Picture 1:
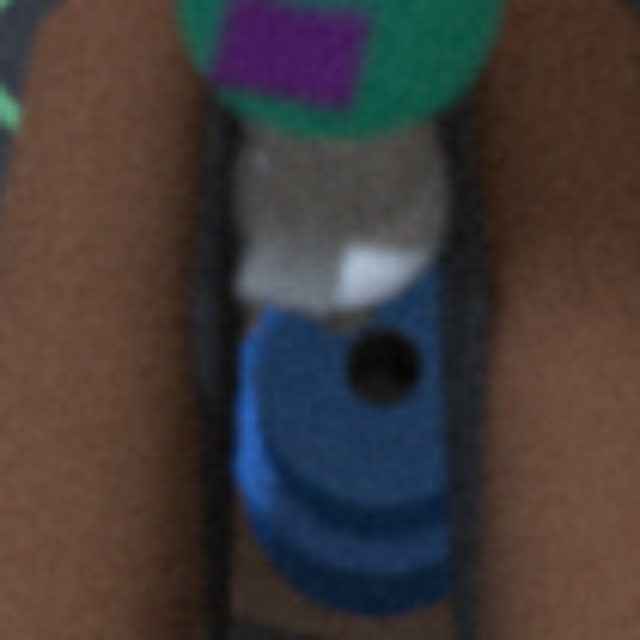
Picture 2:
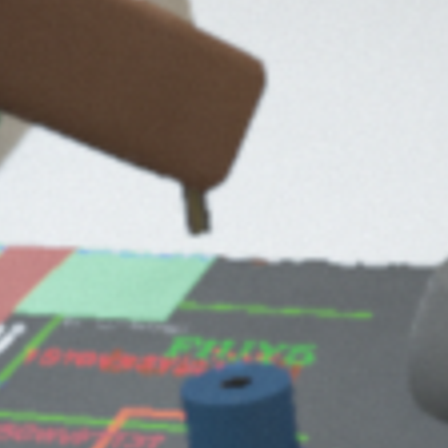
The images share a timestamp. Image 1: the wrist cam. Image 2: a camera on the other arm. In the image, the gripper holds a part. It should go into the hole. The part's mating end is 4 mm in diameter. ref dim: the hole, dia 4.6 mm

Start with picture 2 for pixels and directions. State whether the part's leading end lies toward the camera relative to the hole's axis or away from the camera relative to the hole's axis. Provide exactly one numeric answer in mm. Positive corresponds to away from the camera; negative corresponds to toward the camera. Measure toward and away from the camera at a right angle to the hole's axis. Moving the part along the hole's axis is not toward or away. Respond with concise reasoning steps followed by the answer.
Picture 2: tip at (200, 233), hole at (235, 382)
Picture 1: tip at (342, 297), hole at (383, 366)
Let g be the gap along the axis, d the offset away from picture 2's camera, and s the offset to the right in picture 2
s ≈ -2.3 mm
In picture 2 it looks 22.3 mm out along the axis: 0.93 g + 0.36 d = 22.3
In picture 1 it looks -2.4 mm across the axis (right is positive): -0.94 d + 0.35 s = -2.4
Solving: g = 23.3 mm, d = 1.7 mm
So: +1.7
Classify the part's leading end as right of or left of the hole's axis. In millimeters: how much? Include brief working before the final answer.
Tip at (200, 233), hole at (235, 382)
Gap along the axis ≈ 23.2 mm
Pushed straight in, it lands at (219, 381)
Its miss has a component of 15.7 px left
Scale that way ≈ 6.74 px/mm
Offset = 15.7 / 6.74 = 2.3 mm
So: Left, 2.3 mm
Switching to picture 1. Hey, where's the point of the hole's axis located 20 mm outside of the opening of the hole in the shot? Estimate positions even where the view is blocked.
(388, 285)
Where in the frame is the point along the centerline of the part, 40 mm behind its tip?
(339, 41)
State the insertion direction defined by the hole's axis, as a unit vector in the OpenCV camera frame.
[0.00, 0.47, 0.88]
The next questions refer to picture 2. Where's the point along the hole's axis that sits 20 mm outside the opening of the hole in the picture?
(219, 255)
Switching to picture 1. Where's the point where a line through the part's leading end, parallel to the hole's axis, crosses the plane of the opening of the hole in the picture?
(342, 389)
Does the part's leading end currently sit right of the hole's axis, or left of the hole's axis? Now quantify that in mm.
Left, 2.5 mm
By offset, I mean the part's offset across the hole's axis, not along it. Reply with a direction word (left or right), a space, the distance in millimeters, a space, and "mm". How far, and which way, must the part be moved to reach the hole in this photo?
right 2.5 mm
